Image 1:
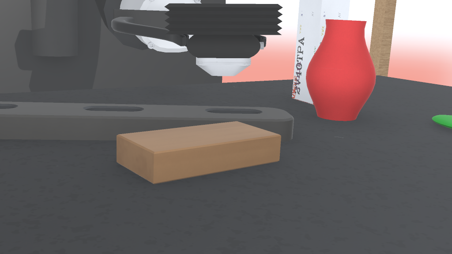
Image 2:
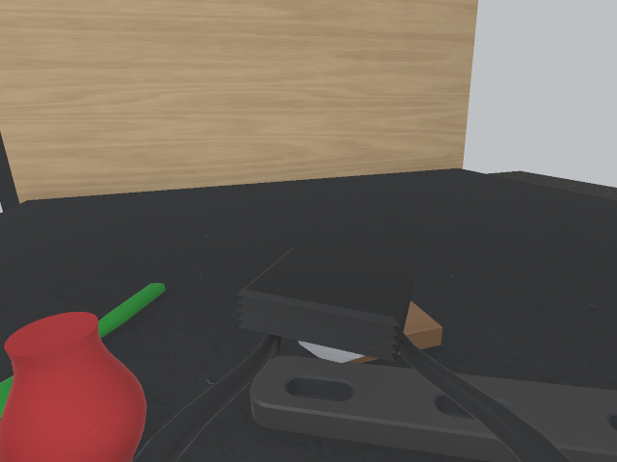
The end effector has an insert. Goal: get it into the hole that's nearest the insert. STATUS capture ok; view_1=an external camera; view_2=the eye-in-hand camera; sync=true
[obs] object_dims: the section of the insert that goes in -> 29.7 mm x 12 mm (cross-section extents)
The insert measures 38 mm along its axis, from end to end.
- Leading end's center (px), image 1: (223, 75)
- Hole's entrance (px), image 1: (233, 110)
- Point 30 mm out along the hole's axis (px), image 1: (236, 56)
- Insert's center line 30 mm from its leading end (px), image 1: (223, 19)
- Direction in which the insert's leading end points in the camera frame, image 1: [-0.01, 0.97, 0.23]
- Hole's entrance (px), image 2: (319, 387)
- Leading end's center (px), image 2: (331, 356)
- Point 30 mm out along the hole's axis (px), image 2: (317, 328)
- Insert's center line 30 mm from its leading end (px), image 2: (333, 292)
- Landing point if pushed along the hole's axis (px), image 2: (332, 393)
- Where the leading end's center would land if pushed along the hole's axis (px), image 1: (221, 109)
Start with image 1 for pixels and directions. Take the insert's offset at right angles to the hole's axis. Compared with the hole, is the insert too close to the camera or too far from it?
Too far
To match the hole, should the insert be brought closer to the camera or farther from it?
Closer
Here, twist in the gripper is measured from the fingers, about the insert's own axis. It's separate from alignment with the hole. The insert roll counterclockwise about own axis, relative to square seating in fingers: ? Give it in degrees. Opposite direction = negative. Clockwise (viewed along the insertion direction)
-20
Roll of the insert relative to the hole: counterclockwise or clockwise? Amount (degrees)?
Clockwise, 8 deg
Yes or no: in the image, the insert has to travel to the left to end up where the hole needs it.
No
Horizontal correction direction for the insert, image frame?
right
